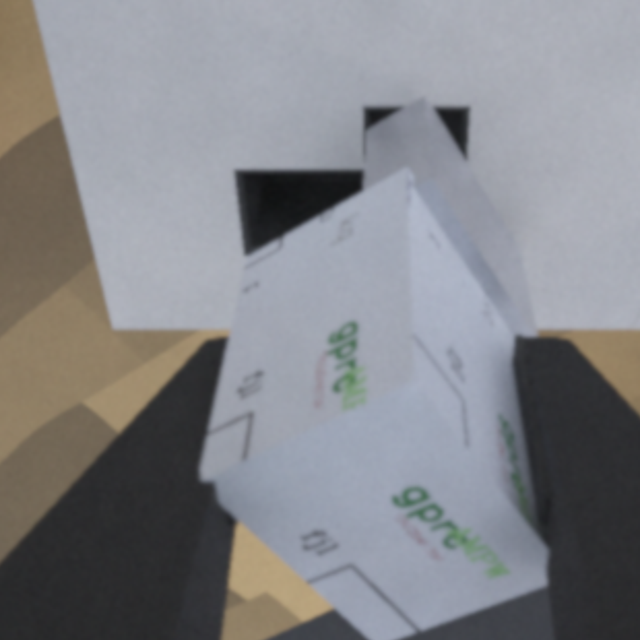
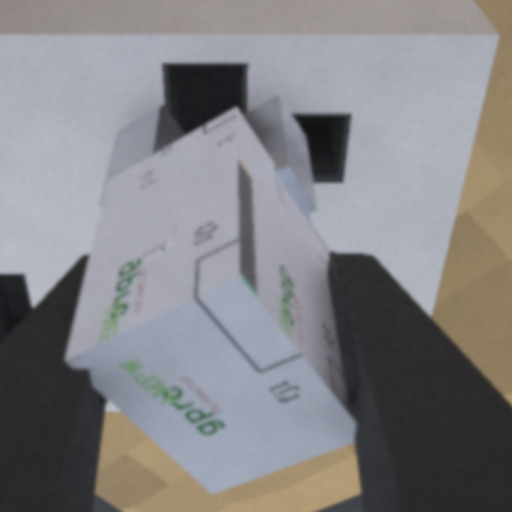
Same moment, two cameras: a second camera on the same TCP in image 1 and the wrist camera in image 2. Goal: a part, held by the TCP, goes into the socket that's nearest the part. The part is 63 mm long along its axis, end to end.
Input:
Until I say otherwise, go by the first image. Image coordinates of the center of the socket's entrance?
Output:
(351, 214)
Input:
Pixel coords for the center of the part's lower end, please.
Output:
(391, 217)
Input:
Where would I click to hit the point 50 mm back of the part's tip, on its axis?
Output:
(392, 441)
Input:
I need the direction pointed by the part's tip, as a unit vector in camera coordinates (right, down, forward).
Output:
[0.00, -0.64, 0.77]
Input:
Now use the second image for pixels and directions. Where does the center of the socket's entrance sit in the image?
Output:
(257, 149)
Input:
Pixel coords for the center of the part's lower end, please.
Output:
(225, 150)
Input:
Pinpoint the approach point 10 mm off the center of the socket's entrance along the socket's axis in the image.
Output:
(259, 176)
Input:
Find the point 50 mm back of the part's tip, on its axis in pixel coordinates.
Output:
(224, 328)
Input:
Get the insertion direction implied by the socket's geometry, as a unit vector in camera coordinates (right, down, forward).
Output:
[0.00, -0.64, 0.77]
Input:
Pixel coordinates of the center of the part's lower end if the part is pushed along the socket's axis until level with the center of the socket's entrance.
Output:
(225, 148)
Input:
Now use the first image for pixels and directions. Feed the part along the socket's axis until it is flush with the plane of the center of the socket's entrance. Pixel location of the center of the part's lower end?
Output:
(391, 215)
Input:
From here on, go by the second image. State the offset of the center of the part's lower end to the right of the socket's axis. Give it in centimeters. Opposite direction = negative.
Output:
-0.62
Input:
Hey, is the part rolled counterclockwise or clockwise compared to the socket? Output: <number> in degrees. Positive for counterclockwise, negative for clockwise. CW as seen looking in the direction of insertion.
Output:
32
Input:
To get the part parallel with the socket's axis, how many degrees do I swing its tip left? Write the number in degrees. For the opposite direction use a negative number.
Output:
0
